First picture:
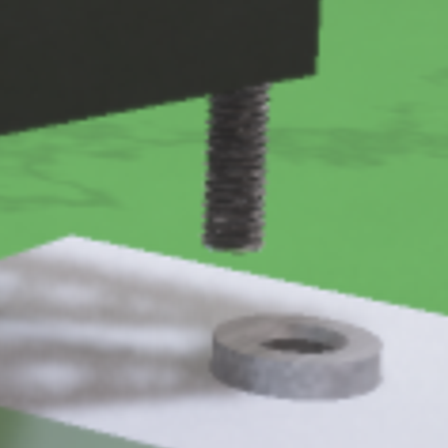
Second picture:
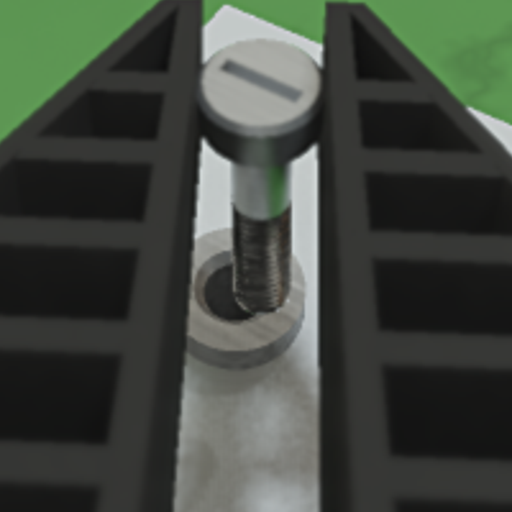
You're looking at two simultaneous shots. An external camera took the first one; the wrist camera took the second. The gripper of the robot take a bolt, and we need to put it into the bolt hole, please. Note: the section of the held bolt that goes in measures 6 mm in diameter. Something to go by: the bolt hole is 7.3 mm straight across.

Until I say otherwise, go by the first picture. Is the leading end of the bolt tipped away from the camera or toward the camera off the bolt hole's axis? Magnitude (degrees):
2 deg toward

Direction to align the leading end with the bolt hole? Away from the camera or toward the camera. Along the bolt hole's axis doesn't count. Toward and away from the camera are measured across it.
Away

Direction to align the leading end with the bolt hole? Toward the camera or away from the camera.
Away

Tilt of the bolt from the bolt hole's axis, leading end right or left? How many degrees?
1 deg right

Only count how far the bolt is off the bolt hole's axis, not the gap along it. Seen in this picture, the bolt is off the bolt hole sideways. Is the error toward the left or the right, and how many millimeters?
Toward the left, 6.5 mm
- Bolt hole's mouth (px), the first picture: [298, 338]
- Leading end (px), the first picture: [232, 246]
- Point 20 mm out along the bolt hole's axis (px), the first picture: [311, 124]
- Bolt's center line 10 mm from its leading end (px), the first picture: [236, 137]
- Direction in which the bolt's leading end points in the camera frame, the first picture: [-0.04, 1.00, 0.00]
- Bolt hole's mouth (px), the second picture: [236, 286]
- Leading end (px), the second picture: [261, 290]
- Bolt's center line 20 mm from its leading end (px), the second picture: [261, 161]
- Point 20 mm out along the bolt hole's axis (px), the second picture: [238, 165]
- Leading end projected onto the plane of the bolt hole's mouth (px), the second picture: [259, 341]
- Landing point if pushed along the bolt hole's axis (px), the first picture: [226, 342]

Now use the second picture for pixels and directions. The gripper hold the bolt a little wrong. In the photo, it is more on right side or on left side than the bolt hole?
Right side
